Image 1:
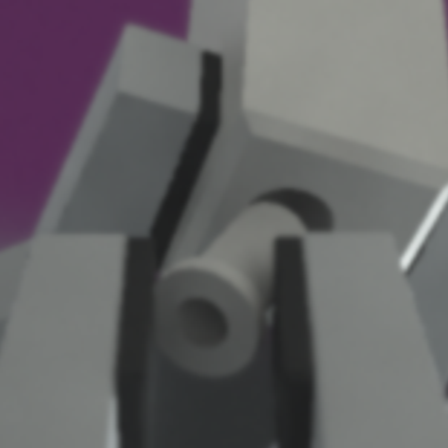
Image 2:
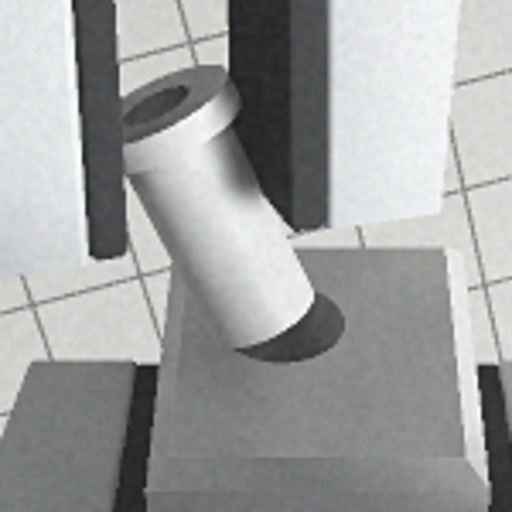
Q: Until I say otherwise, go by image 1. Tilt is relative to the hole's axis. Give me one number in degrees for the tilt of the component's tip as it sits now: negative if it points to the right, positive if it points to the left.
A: -19°
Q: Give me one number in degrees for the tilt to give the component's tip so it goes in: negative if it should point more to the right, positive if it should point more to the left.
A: +19°
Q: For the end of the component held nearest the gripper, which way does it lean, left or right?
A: left
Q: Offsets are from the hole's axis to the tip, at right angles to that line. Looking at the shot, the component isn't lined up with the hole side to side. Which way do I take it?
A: Right
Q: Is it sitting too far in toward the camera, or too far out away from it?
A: Too far out away from it
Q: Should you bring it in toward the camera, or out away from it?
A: In toward the camera
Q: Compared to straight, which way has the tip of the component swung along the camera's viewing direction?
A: Away from the camera
